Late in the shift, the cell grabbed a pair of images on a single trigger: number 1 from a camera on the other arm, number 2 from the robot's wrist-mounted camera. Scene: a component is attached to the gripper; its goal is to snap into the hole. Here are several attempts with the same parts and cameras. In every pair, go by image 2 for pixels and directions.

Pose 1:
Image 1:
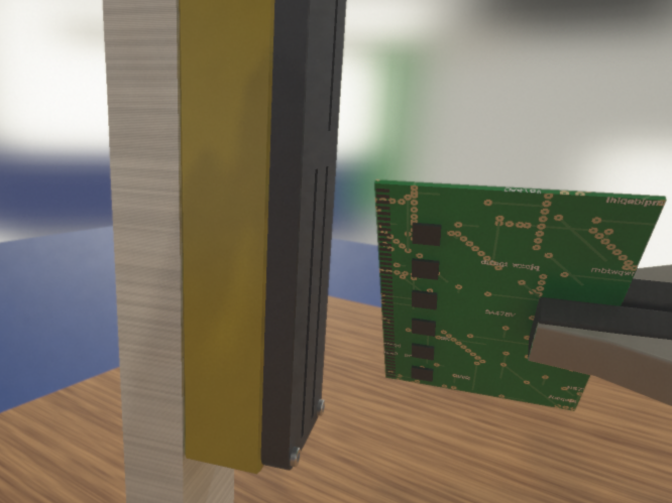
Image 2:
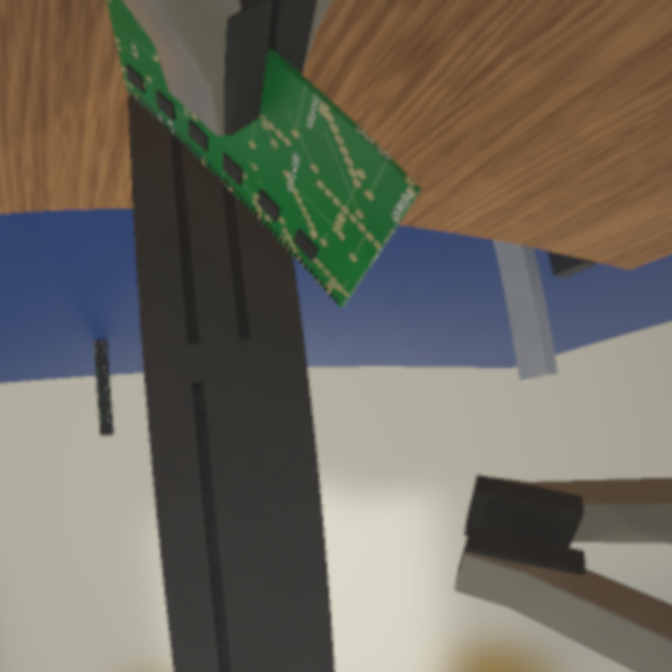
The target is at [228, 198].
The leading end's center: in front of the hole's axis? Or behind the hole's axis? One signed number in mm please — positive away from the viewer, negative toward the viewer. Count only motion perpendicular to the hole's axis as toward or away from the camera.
-8.5
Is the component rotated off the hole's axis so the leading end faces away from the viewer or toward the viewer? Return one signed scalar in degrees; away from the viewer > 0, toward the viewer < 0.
0
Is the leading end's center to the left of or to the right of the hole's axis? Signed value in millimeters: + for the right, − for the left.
0.3
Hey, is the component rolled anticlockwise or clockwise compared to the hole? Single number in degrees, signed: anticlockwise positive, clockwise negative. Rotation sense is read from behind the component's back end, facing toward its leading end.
34
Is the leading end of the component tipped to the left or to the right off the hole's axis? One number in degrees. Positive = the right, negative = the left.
-3
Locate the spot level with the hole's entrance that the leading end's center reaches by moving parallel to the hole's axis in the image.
[231, 221]

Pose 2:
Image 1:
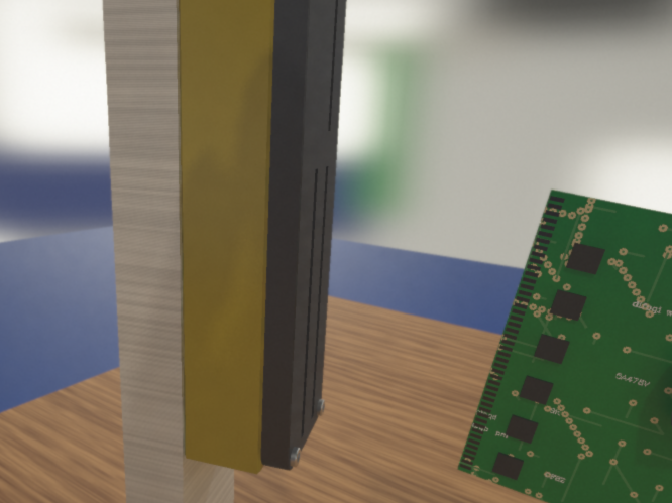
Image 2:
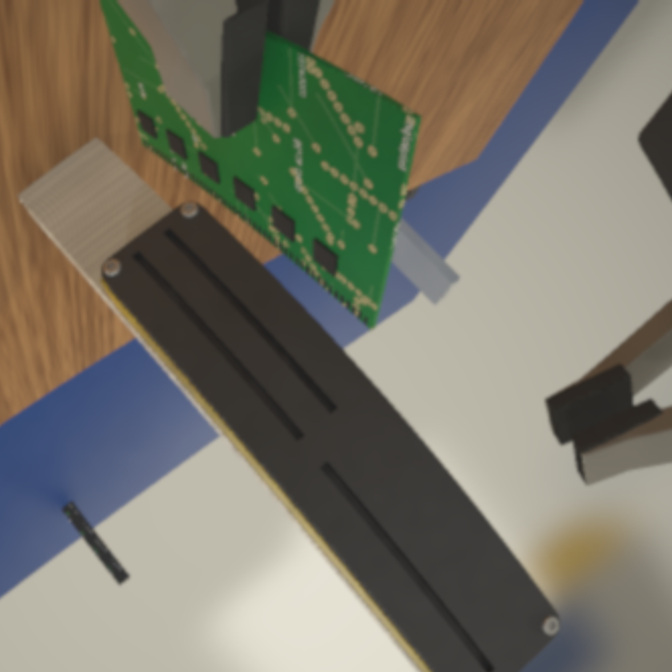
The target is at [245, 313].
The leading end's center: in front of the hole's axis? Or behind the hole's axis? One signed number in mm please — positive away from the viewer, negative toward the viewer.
2.2
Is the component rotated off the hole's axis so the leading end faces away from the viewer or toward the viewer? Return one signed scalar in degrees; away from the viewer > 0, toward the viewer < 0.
-9
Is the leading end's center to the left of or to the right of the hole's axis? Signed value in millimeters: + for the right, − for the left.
2.5
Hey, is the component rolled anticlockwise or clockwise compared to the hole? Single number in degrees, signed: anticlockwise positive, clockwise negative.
1
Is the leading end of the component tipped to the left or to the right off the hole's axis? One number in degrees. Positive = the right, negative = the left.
1
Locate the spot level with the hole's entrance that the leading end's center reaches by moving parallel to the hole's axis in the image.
[252, 307]
